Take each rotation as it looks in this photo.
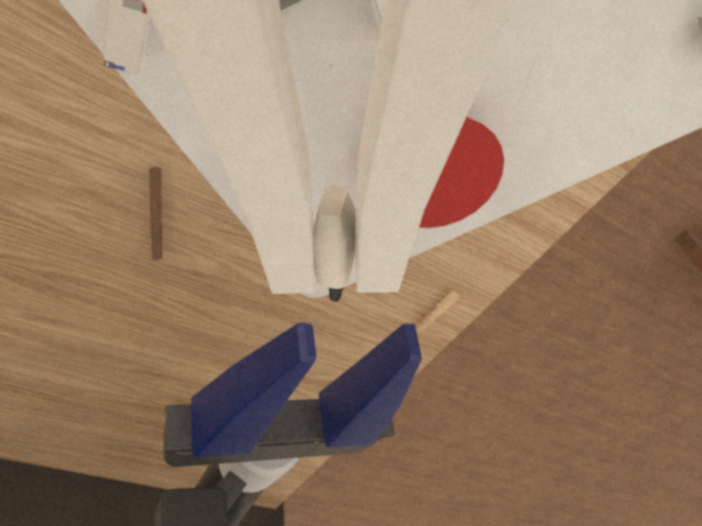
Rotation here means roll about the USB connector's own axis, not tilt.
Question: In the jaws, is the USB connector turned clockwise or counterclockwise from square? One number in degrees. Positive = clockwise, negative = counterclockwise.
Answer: +13
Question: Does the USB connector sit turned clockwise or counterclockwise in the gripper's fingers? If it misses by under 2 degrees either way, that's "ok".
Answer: Clockwise
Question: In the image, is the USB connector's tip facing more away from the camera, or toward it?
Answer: Away
